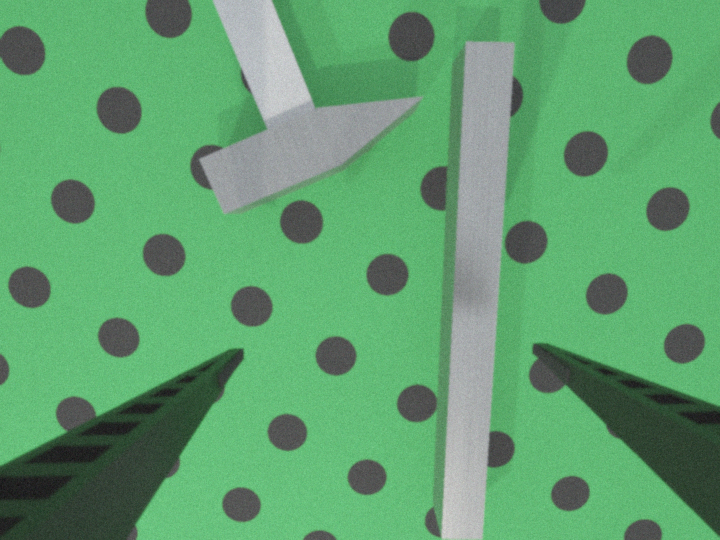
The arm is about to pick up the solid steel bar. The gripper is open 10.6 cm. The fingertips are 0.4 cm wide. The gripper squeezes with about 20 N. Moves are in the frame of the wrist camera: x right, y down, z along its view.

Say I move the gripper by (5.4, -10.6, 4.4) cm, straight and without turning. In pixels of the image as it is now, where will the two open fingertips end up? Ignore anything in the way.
(384, 112) and (604, 108)

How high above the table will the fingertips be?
0.0 cm

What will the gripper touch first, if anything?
The hammer

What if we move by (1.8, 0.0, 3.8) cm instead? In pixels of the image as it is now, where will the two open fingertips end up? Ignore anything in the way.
(306, 336) and (534, 332)

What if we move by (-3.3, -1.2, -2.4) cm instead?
(115, 329) and (459, 323)
